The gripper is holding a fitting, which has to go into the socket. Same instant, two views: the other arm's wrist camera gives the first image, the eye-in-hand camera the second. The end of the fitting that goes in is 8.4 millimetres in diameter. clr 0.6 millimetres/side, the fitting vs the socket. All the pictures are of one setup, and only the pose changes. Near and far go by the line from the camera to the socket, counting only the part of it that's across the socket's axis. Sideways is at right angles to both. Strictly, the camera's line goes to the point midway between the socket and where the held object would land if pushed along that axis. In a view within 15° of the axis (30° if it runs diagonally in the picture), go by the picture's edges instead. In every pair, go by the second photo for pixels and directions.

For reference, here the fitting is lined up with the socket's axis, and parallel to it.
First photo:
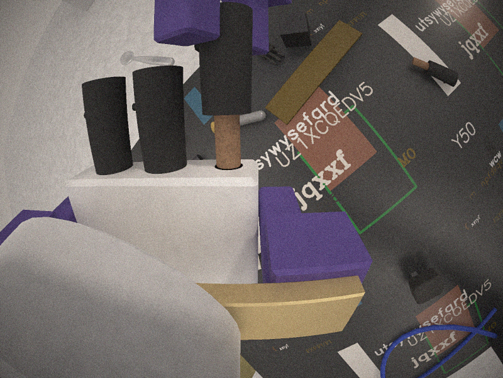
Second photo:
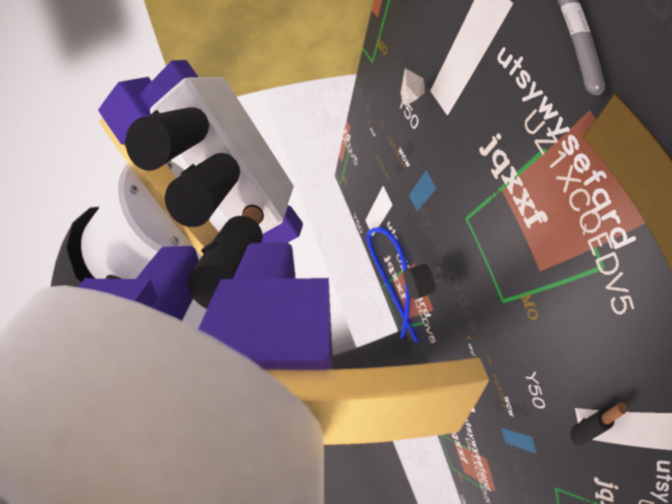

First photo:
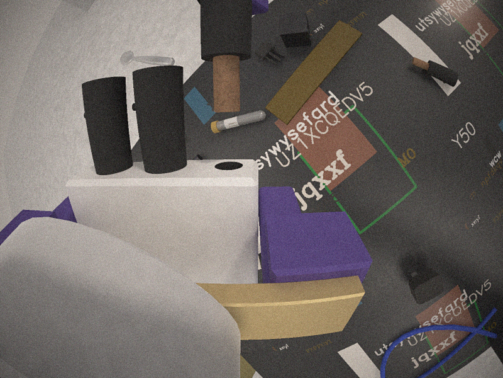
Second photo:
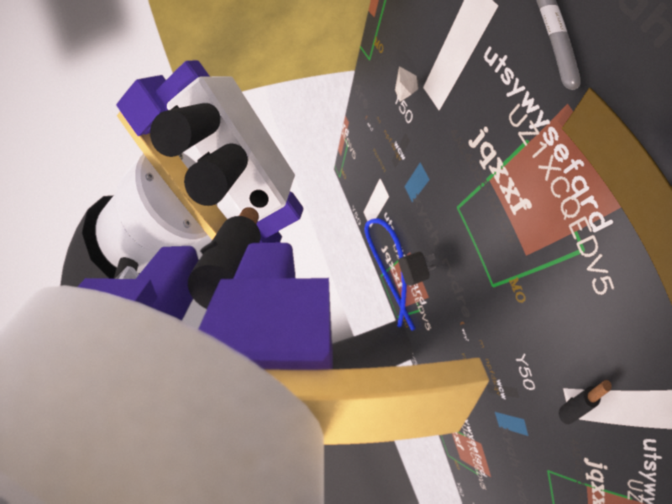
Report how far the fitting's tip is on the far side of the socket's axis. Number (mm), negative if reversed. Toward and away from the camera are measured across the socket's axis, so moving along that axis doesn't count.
0

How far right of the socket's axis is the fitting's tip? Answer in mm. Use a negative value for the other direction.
0

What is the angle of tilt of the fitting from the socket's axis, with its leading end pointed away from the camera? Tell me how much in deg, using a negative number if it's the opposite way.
2

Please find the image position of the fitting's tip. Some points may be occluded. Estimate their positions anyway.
[249, 215]

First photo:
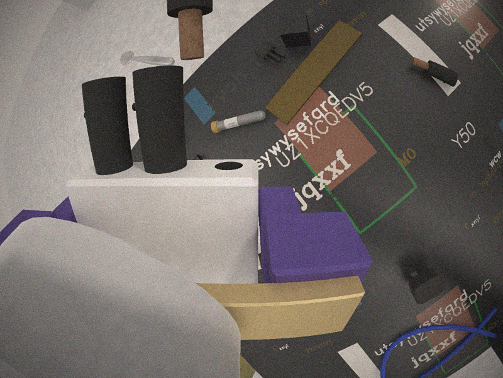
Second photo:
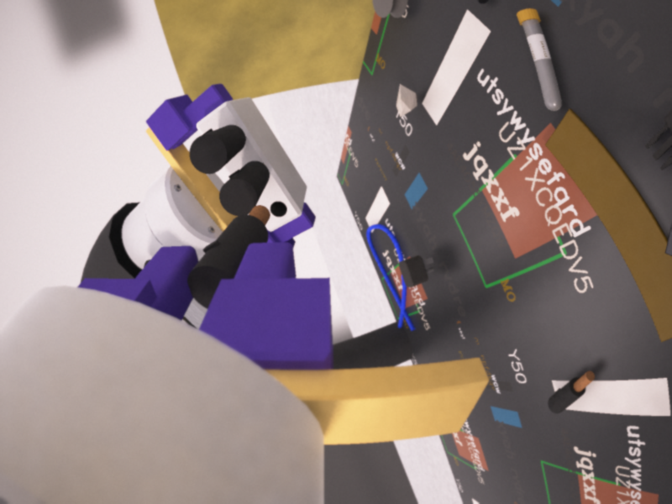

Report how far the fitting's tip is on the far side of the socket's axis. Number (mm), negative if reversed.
-12

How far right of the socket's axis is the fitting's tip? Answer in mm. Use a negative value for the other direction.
-7

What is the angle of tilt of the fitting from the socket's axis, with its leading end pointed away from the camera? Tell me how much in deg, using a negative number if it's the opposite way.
-3

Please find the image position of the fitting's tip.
[261, 213]

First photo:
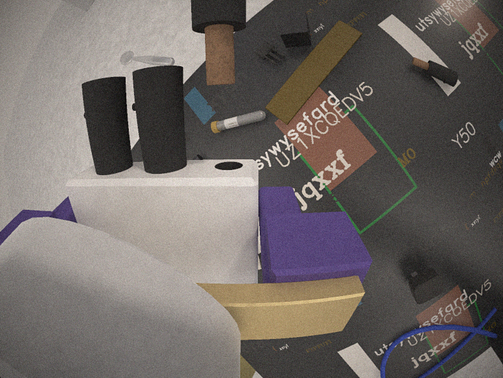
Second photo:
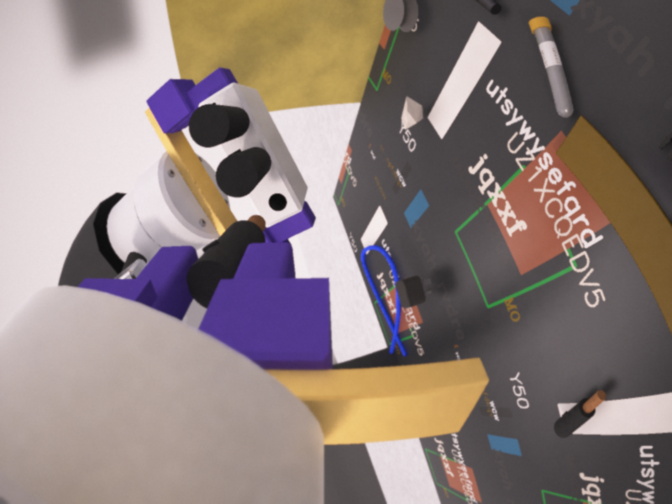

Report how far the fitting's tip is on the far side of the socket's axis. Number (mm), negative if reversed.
4

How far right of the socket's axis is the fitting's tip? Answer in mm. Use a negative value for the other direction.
-3

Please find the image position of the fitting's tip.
[256, 223]

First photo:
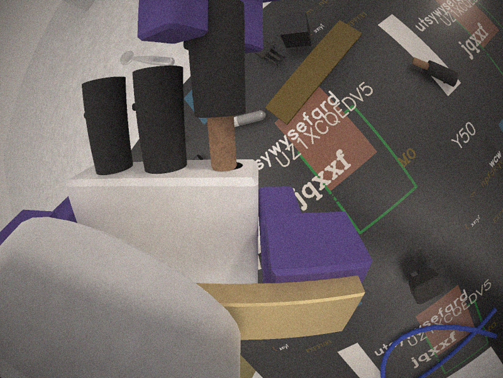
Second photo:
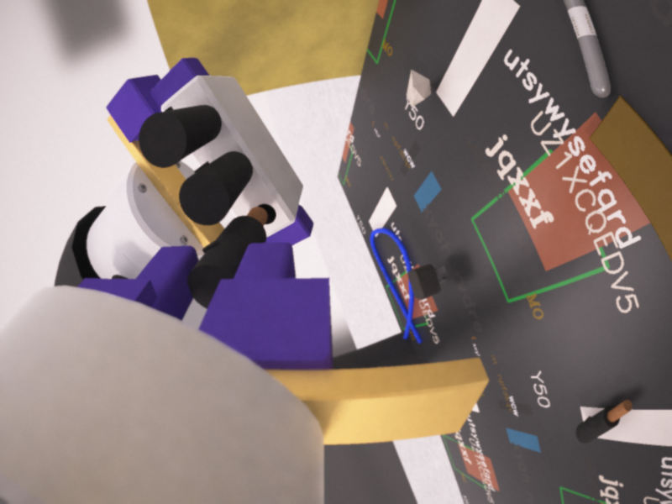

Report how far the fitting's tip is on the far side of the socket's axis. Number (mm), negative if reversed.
2

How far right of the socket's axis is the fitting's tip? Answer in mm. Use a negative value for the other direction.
-2

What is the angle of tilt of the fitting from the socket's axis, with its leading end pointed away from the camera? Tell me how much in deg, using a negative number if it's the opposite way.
-2

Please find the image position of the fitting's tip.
[258, 215]

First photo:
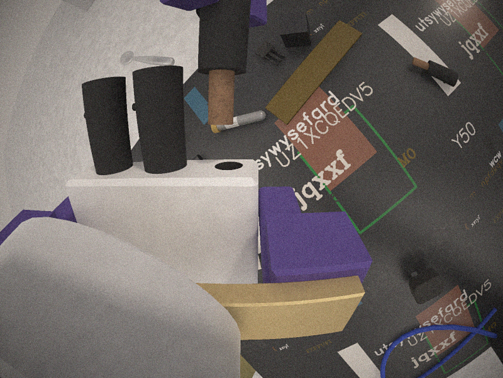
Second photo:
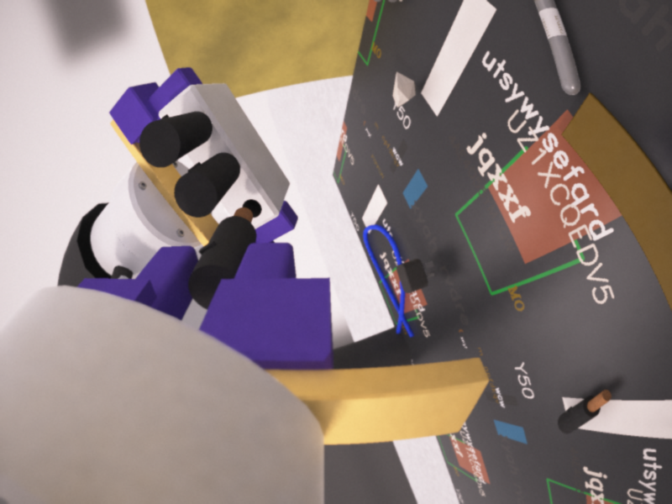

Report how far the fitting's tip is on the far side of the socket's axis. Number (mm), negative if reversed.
-2

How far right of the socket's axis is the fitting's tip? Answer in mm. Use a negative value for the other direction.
-2

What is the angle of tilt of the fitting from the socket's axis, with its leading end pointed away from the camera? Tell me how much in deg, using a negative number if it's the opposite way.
3

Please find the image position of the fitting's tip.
[243, 215]
